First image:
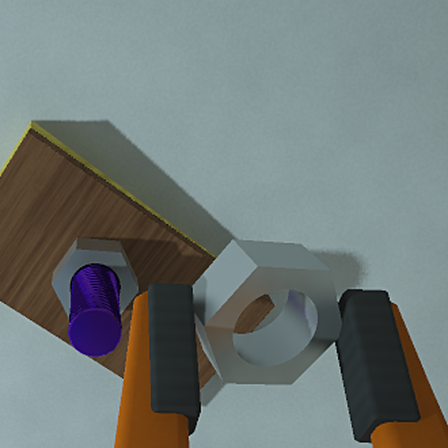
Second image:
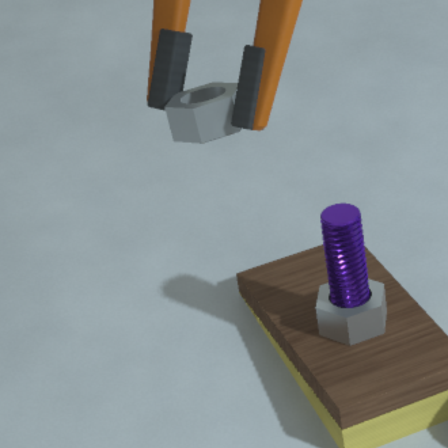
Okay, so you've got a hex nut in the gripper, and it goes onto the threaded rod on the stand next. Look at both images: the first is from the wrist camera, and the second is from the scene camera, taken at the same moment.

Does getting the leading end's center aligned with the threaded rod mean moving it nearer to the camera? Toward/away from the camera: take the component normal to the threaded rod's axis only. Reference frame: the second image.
No
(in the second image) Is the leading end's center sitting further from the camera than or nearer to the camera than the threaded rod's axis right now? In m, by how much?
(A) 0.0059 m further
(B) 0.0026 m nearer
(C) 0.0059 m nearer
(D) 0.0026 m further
B
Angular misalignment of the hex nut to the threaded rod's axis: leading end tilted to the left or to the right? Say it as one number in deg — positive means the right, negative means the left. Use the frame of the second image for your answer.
+5
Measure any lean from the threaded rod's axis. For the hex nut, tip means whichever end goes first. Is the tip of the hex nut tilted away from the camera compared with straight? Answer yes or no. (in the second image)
no
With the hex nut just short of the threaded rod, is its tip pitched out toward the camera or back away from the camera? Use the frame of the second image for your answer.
Out toward the camera
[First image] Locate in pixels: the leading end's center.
(249, 298)
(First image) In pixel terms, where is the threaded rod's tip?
(94, 333)
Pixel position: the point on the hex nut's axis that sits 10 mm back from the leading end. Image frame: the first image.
(274, 328)
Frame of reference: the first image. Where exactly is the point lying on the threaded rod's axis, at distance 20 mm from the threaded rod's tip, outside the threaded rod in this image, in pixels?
(94, 376)
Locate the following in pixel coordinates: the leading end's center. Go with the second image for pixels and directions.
(211, 129)
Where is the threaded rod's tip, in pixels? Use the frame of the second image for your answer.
(340, 213)
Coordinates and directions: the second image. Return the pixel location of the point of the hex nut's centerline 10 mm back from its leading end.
(203, 95)
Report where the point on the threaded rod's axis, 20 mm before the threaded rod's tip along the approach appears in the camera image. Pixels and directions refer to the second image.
(332, 152)
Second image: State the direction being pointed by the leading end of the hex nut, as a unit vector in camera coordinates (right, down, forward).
[0.22, 0.93, 0.29]
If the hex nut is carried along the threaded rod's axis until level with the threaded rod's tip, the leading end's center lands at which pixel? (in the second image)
(228, 233)
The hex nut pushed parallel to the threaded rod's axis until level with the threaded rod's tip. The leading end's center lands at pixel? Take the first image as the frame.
(217, 237)
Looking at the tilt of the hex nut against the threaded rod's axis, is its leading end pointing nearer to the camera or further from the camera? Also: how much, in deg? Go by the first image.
Nearer, 8 degrees
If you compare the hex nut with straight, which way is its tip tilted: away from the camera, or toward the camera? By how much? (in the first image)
Toward the camera, 8 degrees
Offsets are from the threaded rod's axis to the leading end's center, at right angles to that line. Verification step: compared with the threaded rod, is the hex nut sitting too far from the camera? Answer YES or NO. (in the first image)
NO
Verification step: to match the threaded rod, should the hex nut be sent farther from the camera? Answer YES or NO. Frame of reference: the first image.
YES
